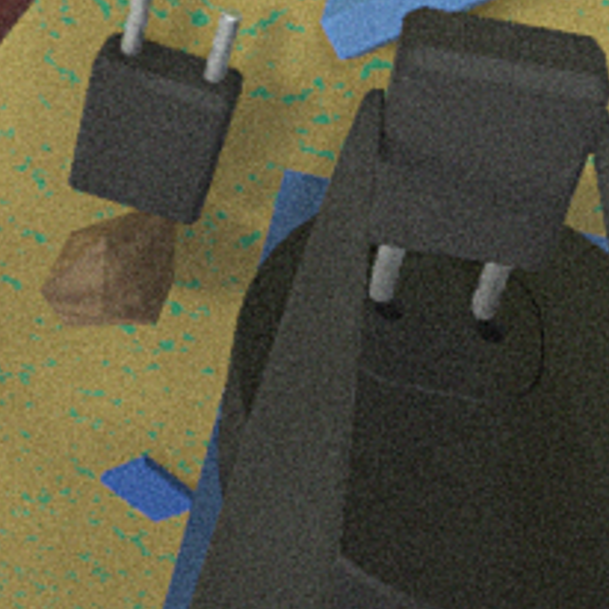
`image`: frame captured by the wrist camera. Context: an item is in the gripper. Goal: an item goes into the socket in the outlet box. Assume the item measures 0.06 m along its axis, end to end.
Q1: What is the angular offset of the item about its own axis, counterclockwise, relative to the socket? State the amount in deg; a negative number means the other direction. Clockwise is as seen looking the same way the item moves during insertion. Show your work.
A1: Across its tip, its midline runs from (368, 292) to (493, 312)
Matched to the socket, that would run from (369, 289) to (493, 314)
So it's rolled about 2° counterclockwise
Answer: 2
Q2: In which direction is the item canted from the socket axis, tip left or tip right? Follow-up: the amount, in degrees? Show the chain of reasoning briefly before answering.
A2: Tip at (431, 302)
50 mm back along its center line: (494, 91)
If it were straight, that would be at (499, 92)
The difference has a component of 5.3 px left
At about 6.51 px/mm, that's 5.3 / 6.51 = 0.8 mm
Its rear end leans asin(0.8 / 50) = 1° that way, so its tip points right
Answer: right, 1 degree
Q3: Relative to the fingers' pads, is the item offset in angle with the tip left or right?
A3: left
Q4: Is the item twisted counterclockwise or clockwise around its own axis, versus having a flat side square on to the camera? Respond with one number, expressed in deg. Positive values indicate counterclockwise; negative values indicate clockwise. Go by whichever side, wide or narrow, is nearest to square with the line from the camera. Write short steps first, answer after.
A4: Across its tip, its midline runs from (368, 292) to (493, 312)
Square to the camera, that would run from (371, 281) to (492, 323)
So it's rolled about 12° counterclockwise
Answer: 12
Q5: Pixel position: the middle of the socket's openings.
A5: (440, 318)
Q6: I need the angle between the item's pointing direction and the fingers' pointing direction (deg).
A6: 90 degrees
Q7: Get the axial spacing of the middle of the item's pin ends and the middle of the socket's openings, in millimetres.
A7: 1.9 mm
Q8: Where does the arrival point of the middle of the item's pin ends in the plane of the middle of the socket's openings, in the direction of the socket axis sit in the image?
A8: (429, 309)
